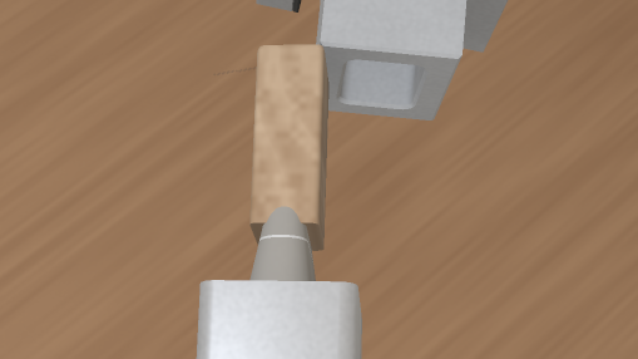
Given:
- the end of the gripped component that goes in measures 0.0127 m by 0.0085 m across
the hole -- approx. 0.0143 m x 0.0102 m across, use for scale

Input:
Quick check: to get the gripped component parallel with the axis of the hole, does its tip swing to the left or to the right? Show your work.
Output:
Tip at (294, 64)
30 mm back along its center line: (286, 287)
If it were straight, that would be at (271, 286)
The difference has a component of 14.9 px to the right
At about 7.93 px/mm, that's 14.9 / 7.93 = 1.9 mm
Its rear end leans asin(1.9 / 30) = 4° that way, so its tip points to the left
So: right
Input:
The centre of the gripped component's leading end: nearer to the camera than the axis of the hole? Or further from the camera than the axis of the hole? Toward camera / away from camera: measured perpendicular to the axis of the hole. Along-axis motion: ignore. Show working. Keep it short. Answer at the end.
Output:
Tip at (294, 64), hole at (380, 85)
Gap along the axis ≈ 0.7 mm
Pushed straight in, it lands at (294, 59)
Its miss has a component of 19.4 px nearer to the camera
Scale that way ≈ 3.08 px/mm
Offset = 19.4 / 3.08 = 6.3 mm
So: nearer
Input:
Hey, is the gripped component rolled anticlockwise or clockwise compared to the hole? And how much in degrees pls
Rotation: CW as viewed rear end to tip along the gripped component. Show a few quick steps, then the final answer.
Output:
Across its tip, its midline runs from (263, 65) to (325, 64)
Matched to the hole, that would run from (263, 63) to (325, 65)
So it's rolled about 7° anticlockwise
So: 7° anticlockwise
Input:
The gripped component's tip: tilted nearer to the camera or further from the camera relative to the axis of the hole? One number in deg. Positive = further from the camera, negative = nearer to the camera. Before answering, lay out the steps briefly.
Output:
Tip at (294, 64)
30 mm back along its center line: (286, 287)
If it were straight, that would be at (271, 286)
The difference has a component of 0.0 px further from the camera
At about 1.87 px/mm, that's 0.0 / 1.87 = 0.0 mm
Its rear end leans asin(0.0 / 30) = 0° that way
So: 0
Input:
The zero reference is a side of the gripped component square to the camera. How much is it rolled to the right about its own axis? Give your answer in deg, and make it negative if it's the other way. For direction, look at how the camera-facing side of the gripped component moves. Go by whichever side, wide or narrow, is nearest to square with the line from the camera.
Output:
-5
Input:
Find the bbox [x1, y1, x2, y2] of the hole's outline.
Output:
[338, 60, 426, 109]
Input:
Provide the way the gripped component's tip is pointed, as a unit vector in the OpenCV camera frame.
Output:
[0.05, -0.98, 0.19]
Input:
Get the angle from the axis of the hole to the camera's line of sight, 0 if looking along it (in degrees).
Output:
67
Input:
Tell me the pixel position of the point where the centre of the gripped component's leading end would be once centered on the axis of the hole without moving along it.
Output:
(380, 90)
